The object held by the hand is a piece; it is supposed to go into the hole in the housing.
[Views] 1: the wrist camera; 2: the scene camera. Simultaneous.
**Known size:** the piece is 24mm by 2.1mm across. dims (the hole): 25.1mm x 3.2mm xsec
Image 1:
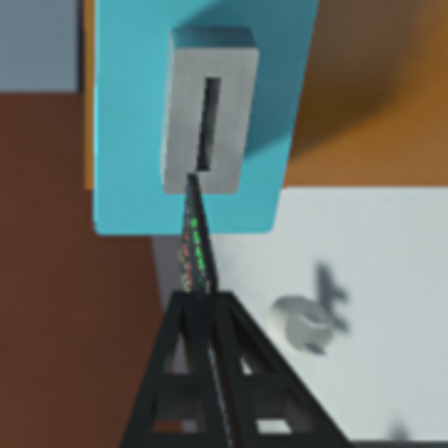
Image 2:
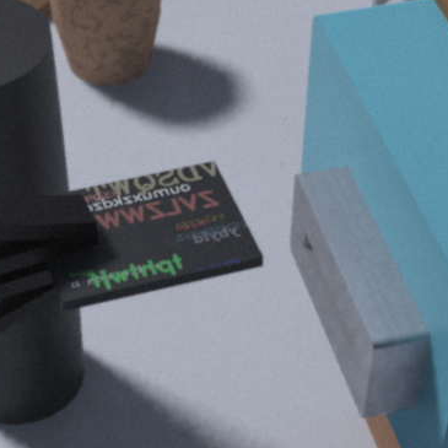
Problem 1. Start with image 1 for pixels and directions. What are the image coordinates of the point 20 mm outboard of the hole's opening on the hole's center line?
(221, 188)

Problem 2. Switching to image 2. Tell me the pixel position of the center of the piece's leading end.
(238, 211)

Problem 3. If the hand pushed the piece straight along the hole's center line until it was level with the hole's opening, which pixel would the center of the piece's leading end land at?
(297, 201)

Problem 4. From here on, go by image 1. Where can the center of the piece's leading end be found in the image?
(187, 216)

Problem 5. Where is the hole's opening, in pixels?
(208, 126)

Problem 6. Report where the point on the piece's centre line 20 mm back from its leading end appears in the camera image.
(199, 282)

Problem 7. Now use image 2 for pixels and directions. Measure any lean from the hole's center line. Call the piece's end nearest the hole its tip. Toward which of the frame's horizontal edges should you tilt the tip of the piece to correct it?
Toward the bottom edge

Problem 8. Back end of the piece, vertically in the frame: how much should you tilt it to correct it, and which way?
3°, up

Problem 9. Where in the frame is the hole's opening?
(327, 292)

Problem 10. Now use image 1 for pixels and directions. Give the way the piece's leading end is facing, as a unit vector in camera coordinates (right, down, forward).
[0.01, -0.52, 0.85]

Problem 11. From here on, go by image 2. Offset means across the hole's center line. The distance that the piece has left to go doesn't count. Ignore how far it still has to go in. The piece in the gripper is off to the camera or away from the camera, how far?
Away from the camera, 9.1 mm.

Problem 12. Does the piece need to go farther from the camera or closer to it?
Closer to the camera, by 9.1 mm.

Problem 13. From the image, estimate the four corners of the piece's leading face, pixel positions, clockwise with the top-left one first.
(214, 160), (264, 256), (263, 266), (214, 170)

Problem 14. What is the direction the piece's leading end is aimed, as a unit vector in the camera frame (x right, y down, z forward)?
[0.96, -0.23, 0.18]

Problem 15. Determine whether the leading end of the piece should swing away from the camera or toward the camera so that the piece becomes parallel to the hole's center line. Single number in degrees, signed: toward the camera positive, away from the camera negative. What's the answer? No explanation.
3

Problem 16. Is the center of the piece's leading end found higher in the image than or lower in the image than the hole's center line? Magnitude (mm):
15.0 mm higher

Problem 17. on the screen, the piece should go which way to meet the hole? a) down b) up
a

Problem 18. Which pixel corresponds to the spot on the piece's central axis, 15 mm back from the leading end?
(148, 231)

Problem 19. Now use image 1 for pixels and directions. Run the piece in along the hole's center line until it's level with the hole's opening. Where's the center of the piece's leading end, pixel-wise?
(182, 186)

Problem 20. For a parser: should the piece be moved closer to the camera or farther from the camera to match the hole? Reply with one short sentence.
It should be moved closer to the camera.

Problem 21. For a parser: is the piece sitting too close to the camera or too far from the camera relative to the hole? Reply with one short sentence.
It is too far from the camera.
